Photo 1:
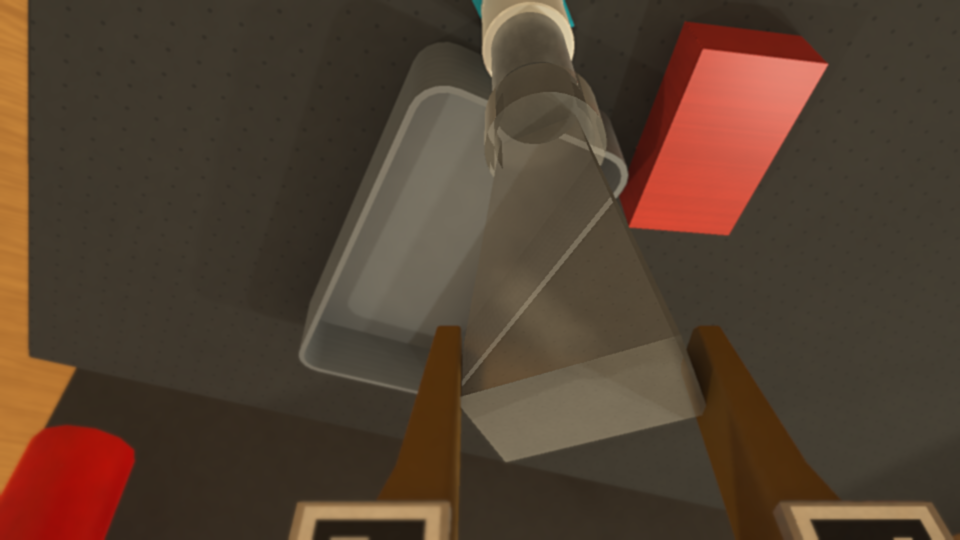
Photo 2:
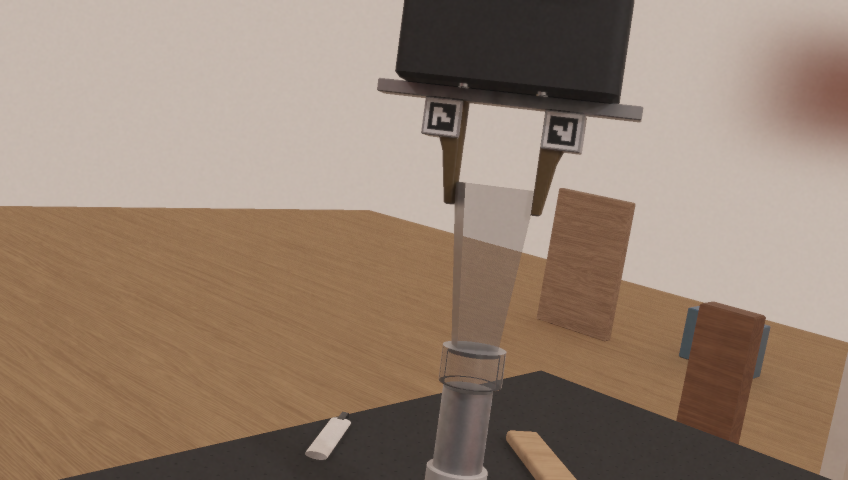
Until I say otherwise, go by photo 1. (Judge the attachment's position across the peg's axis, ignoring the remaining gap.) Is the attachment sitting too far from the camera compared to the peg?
Yes

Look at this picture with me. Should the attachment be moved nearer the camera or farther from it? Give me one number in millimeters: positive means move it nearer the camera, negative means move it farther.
+2.3 mm
